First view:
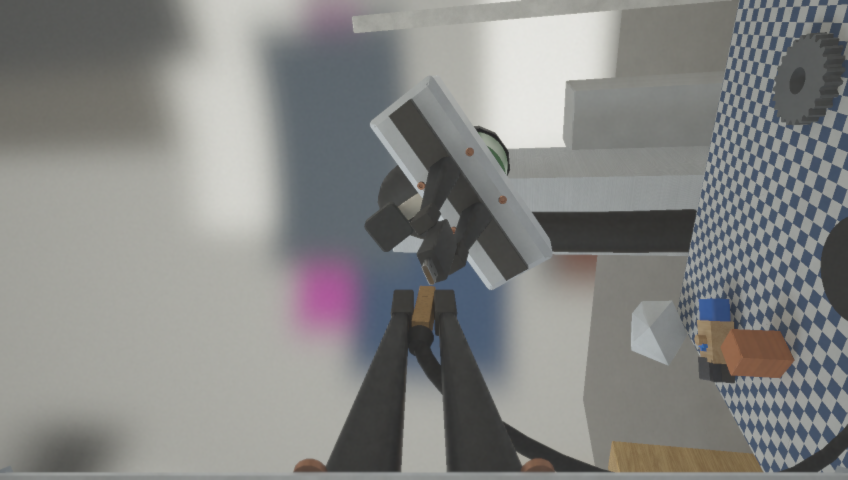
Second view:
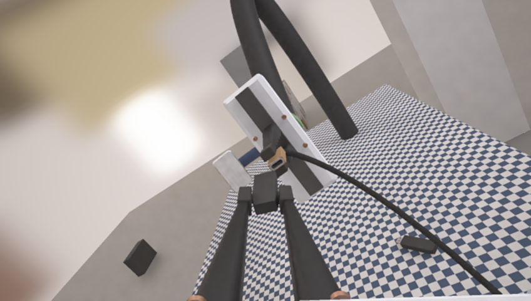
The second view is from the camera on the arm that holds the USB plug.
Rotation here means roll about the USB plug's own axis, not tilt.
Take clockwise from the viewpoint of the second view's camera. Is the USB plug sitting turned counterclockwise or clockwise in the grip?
counterclockwise
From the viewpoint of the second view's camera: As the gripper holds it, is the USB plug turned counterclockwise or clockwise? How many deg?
counterclockwise, 13 degrees
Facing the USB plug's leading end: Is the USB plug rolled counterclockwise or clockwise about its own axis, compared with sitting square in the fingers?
clockwise
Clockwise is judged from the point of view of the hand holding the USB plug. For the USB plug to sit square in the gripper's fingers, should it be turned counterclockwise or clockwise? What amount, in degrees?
clockwise, 13 degrees
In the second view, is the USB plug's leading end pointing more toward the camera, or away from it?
away
